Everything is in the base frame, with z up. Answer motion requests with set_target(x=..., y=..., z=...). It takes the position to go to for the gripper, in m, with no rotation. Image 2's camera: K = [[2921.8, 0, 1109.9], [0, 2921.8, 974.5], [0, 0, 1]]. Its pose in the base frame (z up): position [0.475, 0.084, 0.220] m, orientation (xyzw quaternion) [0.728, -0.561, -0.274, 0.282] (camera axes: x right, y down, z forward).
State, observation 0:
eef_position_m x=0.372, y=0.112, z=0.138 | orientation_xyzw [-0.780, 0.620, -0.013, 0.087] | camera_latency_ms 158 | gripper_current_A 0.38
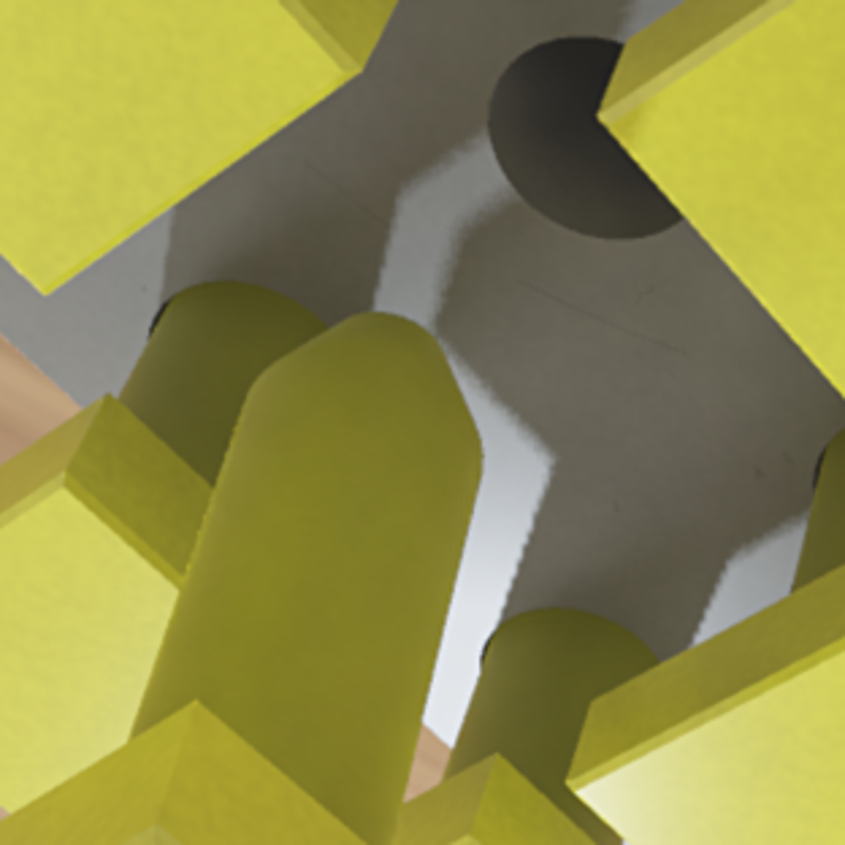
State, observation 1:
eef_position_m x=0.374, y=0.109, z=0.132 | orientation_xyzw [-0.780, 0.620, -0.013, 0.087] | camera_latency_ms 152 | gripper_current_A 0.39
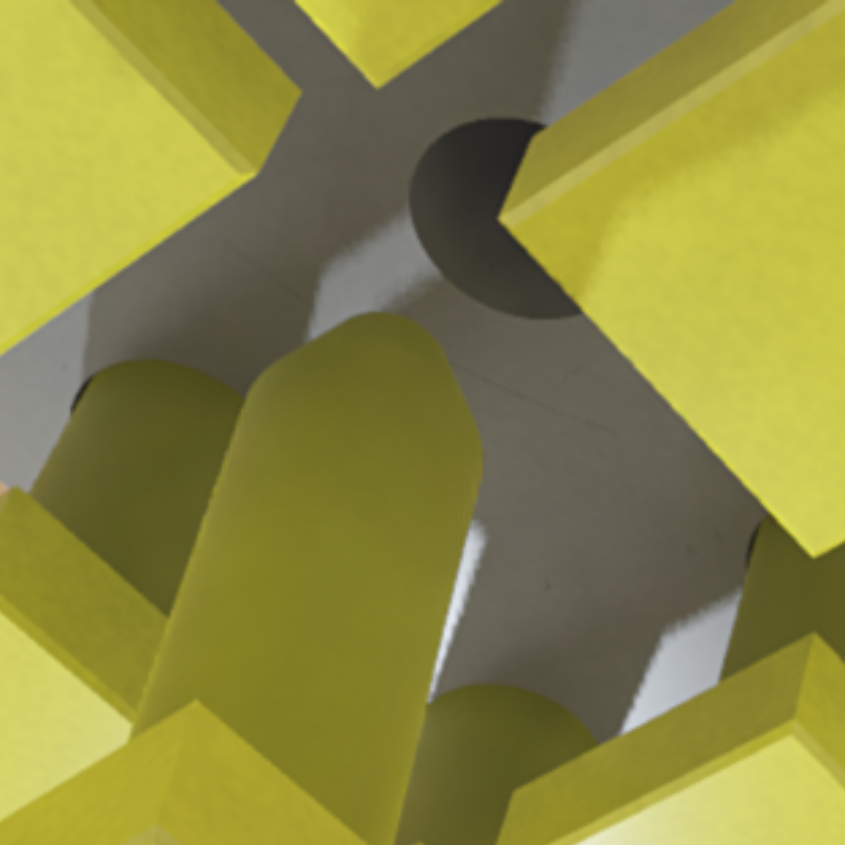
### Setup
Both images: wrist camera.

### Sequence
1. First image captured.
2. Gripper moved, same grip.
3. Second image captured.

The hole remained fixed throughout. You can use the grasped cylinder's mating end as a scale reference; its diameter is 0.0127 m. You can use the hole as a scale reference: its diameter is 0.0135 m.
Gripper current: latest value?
0.39 A
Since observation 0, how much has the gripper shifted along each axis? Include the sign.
x=0.002, y=-0.003, z=-0.006
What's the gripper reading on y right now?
0.109
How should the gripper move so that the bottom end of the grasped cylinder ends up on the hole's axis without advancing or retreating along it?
set_target(x=0.375, y=0.105, z=0.132)
